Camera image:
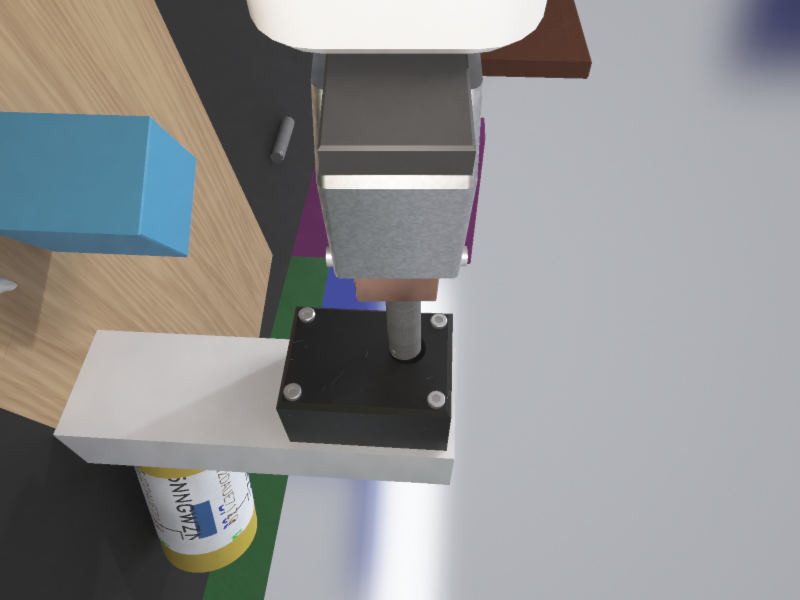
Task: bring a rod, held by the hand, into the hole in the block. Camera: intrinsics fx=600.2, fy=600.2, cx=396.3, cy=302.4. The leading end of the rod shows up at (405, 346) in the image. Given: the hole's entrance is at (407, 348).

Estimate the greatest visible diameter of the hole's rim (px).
33 px
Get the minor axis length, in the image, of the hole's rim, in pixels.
28 px
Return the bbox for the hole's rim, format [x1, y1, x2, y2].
[390, 334, 423, 362]
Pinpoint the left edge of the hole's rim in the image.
(390, 348)
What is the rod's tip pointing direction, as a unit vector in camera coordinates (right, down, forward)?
[0.03, 0.62, 0.78]
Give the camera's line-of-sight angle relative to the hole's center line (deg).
30 deg
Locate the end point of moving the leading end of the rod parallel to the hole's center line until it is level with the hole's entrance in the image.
(405, 348)
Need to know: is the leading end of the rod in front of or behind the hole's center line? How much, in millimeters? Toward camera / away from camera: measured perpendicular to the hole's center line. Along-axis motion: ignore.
0.0 mm
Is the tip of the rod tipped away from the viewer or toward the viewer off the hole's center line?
toward
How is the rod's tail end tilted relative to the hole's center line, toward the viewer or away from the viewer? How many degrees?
away, 4 deg
